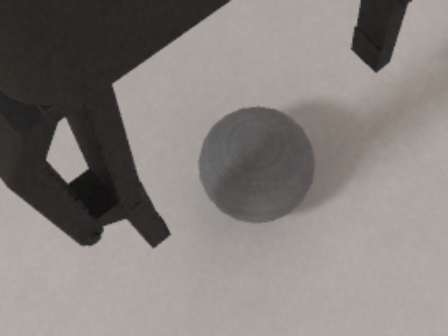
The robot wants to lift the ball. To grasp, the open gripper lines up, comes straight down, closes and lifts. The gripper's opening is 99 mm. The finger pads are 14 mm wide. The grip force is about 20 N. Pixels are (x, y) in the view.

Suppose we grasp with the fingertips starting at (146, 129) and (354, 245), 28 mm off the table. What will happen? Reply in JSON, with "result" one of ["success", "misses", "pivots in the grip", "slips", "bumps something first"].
{"result": "success"}
